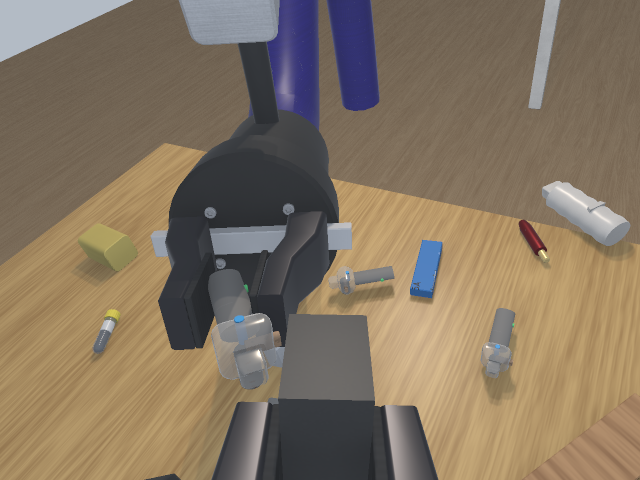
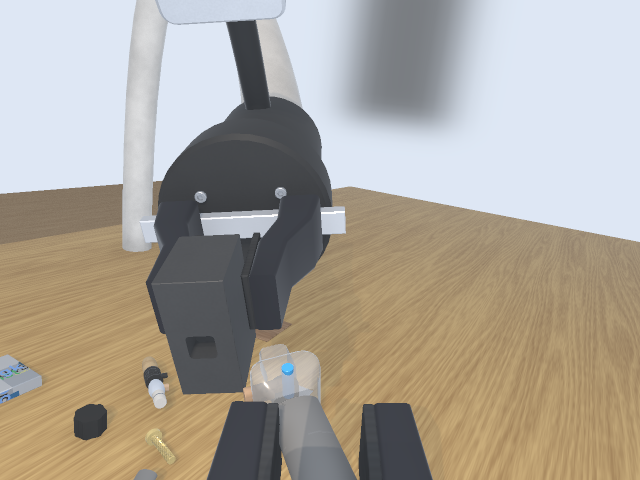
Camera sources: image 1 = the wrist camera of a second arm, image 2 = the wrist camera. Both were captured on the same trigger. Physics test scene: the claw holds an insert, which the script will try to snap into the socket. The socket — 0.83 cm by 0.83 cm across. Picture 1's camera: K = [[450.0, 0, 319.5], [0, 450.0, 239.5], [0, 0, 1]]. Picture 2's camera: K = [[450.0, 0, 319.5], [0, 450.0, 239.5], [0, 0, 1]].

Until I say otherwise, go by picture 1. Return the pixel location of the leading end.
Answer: (255, 379)

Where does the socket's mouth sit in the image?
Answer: (327, 378)

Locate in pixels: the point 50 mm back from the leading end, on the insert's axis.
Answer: (224, 281)

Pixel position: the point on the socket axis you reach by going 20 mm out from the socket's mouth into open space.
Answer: (328, 329)

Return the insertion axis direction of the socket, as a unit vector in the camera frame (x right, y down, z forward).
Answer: [-0.03, 0.50, -0.87]

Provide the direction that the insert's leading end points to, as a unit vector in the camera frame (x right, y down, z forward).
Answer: [0.34, 0.46, -0.82]

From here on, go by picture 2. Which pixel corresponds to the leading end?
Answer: (271, 353)

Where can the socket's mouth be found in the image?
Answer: (201, 347)

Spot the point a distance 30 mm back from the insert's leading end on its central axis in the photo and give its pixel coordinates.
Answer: (307, 438)

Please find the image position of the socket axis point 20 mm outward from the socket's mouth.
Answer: (182, 403)

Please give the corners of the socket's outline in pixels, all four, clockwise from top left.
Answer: (184, 337), (213, 335), (218, 358), (190, 359)

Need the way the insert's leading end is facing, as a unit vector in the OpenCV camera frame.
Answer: [-0.36, -0.44, 0.83]

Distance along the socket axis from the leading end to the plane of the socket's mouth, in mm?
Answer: 1.3 mm

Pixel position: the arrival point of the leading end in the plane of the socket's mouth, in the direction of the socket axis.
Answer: (272, 350)

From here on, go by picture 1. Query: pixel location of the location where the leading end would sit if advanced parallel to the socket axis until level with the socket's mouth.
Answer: (254, 382)

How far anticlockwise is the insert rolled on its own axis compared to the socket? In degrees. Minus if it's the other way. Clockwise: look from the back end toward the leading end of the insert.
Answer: -4

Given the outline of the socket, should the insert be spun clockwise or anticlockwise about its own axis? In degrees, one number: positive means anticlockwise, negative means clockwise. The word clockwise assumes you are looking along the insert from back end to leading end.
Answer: 4

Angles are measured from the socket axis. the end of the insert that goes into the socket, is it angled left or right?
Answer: right

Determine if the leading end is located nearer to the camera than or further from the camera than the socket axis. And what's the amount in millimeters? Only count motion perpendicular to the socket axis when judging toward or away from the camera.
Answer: Further, 4.1 mm

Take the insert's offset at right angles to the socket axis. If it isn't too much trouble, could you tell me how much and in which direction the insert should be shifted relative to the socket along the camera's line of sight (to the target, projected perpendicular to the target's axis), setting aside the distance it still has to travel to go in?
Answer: 4.1 mm toward the camera

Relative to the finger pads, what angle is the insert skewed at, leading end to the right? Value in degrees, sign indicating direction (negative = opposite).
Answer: 21

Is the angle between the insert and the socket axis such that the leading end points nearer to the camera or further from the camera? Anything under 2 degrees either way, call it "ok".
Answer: Nearer

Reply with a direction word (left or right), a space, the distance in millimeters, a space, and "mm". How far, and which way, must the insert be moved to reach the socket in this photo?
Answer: right 19.6 mm
